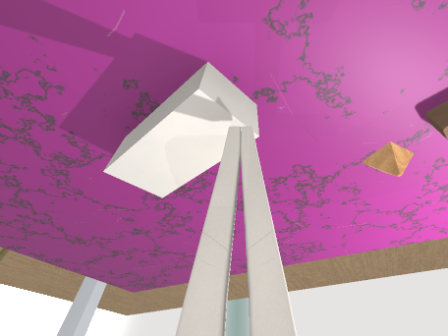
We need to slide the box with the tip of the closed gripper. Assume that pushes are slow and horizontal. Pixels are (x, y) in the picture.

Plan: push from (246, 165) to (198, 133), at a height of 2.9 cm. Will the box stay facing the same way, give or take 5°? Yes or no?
No

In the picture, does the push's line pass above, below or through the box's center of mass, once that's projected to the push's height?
Above it
